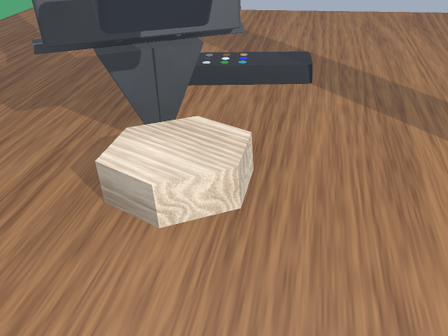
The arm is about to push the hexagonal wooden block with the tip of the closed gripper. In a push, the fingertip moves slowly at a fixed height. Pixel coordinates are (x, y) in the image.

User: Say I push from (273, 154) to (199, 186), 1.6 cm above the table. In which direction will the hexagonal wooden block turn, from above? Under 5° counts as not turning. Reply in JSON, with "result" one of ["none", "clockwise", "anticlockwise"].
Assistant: {"result": "clockwise"}
